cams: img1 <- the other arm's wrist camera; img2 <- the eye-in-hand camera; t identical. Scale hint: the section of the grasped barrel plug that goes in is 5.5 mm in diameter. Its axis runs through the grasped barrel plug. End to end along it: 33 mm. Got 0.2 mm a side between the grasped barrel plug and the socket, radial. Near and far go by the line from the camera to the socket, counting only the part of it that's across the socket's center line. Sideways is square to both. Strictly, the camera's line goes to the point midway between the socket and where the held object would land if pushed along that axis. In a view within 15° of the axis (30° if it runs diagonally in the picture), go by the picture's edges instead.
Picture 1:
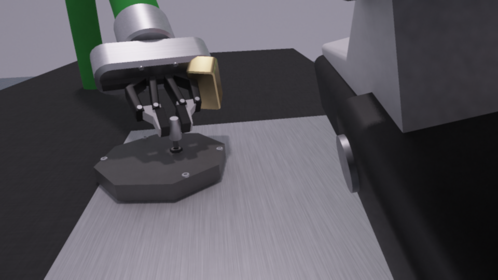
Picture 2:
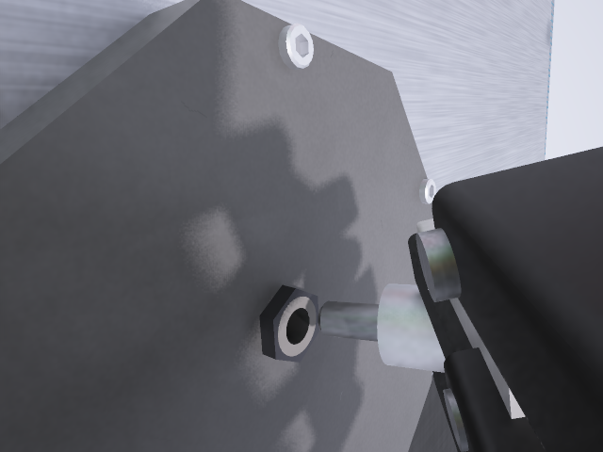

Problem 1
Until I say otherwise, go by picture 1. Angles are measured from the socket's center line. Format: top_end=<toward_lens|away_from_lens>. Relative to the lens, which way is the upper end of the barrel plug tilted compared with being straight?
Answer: top_end=toward_lens
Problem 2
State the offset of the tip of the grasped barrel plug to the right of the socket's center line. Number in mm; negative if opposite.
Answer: 0.3
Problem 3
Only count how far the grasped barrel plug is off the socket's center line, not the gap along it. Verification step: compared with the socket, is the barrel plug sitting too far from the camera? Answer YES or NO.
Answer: NO
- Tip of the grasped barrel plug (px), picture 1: (176, 146)
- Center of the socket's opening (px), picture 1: (176, 148)
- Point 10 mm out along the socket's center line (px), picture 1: (174, 139)
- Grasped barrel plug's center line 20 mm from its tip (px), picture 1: (174, 129)
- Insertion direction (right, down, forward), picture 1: [0.04, 0.93, 0.38]
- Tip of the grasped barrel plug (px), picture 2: (323, 318)
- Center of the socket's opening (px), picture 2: (298, 326)
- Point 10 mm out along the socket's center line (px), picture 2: (350, 342)
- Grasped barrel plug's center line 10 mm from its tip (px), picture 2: (383, 323)
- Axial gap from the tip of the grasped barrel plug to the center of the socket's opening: 2.7 mm
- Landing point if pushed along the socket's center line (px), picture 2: (309, 314)
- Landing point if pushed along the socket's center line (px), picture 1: (176, 149)
